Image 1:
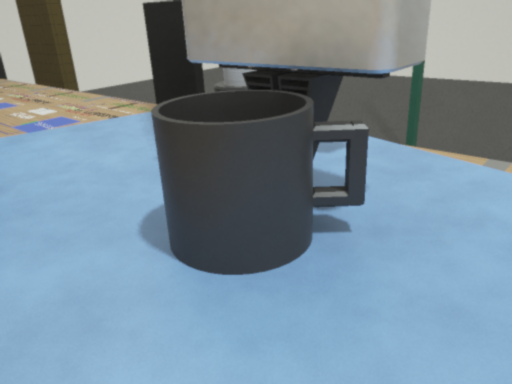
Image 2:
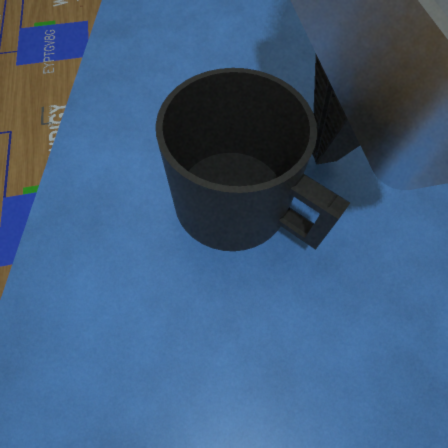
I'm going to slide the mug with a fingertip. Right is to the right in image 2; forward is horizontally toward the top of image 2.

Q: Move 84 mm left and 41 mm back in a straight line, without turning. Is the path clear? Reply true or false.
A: false
